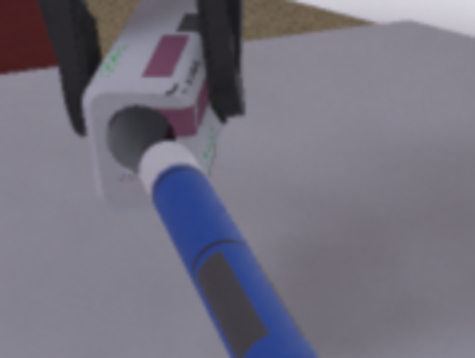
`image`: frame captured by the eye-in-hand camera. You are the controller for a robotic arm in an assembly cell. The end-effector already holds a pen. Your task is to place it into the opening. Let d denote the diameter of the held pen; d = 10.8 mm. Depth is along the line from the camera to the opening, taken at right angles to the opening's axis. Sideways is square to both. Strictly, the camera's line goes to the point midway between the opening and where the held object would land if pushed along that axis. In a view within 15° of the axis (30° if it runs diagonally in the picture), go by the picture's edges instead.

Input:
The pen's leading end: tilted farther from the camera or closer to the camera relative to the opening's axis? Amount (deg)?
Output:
11 degrees farther
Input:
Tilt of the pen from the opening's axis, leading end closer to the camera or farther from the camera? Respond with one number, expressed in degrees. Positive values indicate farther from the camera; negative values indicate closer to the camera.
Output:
+11
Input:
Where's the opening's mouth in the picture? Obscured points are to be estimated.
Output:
[141, 141]
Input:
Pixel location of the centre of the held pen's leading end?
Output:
[167, 168]
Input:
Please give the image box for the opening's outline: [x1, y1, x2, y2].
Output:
[105, 105, 176, 174]
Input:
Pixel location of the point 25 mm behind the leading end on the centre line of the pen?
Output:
[195, 218]
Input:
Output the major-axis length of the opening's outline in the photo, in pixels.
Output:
74
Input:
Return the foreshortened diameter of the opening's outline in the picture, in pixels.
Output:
65
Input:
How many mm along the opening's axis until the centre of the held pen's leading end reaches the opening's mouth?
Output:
13.4 mm
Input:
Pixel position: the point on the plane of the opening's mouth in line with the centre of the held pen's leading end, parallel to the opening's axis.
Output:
[177, 141]
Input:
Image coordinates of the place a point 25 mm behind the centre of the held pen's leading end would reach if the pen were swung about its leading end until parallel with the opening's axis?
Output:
[145, 226]
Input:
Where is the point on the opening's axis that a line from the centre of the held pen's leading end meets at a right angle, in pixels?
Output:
[129, 167]
